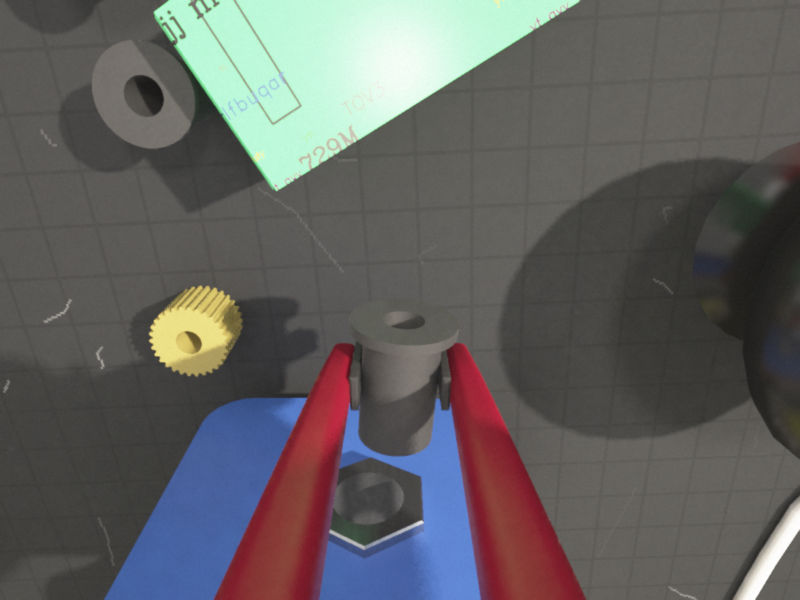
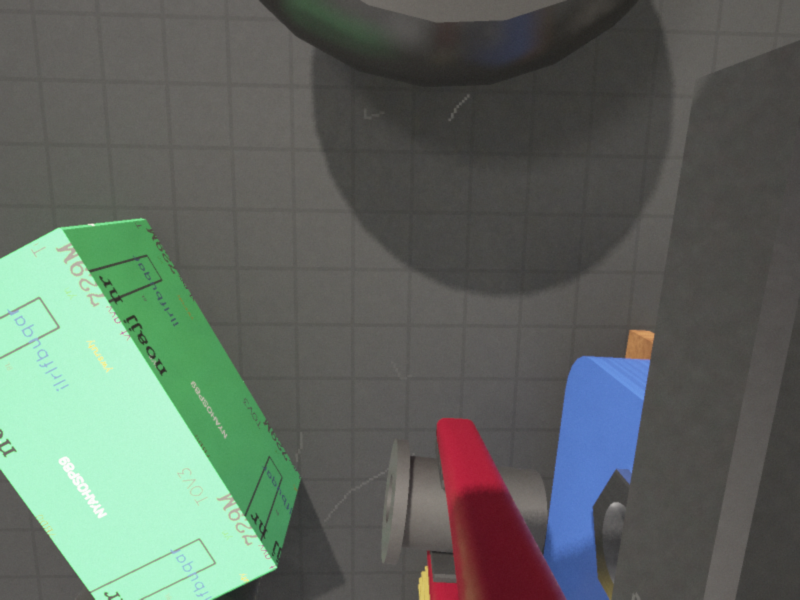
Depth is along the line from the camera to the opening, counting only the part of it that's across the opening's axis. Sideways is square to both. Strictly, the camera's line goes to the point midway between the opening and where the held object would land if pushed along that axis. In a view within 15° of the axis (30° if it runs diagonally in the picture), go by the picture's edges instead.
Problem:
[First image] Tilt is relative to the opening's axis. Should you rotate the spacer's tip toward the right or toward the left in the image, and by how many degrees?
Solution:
Toward the right, 4°
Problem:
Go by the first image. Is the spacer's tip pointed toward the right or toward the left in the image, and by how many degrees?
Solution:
Toward the left, 4°
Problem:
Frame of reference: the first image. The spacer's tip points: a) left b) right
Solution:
a
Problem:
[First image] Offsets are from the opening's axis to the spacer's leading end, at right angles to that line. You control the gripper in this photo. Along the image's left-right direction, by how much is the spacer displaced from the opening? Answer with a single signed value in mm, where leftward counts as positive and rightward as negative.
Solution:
-6 mm
